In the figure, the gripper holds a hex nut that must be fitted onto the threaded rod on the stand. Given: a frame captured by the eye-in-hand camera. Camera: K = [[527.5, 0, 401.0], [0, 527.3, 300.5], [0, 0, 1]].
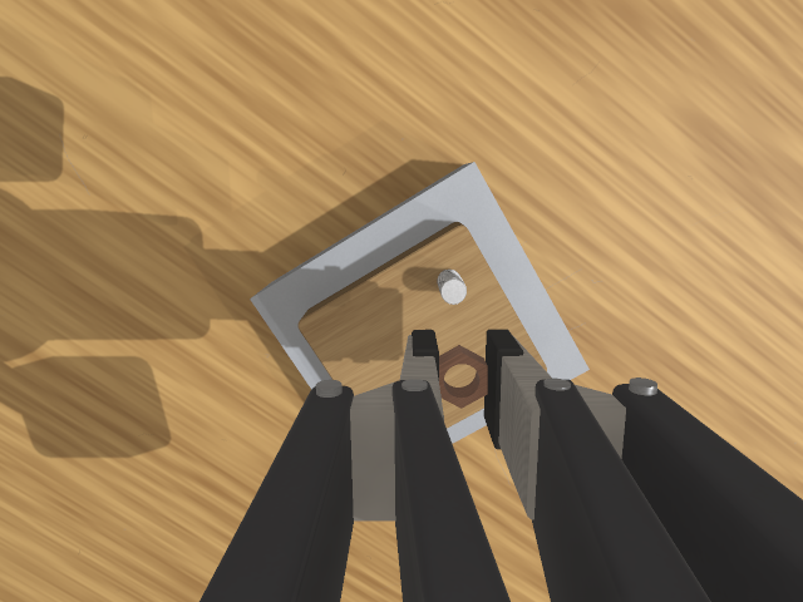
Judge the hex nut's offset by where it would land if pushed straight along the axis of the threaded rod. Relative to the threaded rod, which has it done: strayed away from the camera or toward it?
away

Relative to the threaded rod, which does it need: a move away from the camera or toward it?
toward

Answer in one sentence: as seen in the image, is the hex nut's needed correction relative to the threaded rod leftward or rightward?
Its needed correction is rightward.

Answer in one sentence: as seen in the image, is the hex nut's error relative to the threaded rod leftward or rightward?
Its error is leftward.
